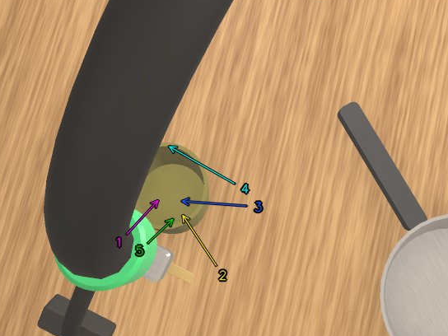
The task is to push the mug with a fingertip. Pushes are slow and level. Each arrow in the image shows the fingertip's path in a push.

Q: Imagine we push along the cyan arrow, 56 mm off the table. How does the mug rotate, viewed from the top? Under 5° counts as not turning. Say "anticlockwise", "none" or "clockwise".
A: anticlockwise
